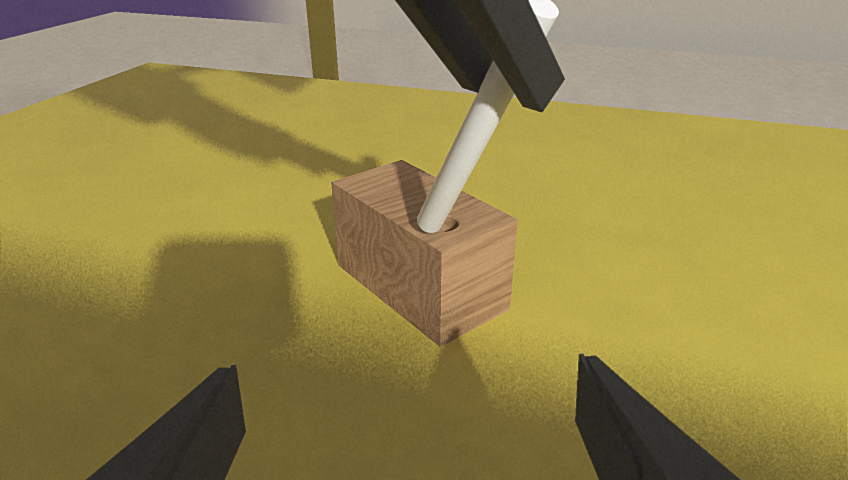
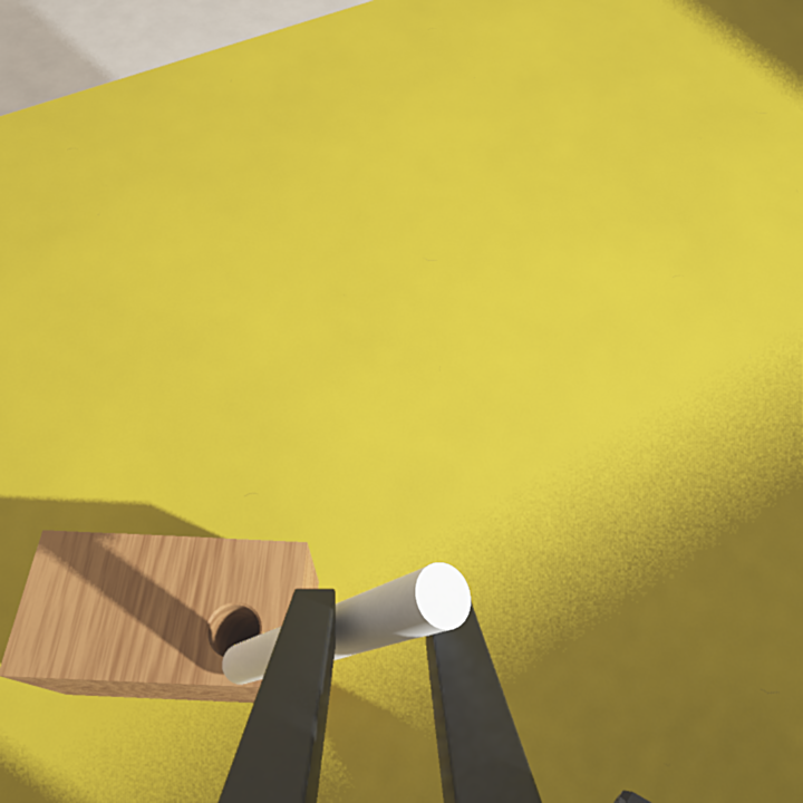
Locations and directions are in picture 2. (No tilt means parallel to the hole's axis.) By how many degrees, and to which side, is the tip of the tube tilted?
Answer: 28.6° to the left
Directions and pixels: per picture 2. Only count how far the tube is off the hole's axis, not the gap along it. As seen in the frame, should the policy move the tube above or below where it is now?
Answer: Above
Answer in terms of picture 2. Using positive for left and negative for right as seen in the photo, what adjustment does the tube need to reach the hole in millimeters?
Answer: +3 mm
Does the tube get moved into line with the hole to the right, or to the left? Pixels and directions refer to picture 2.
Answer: left
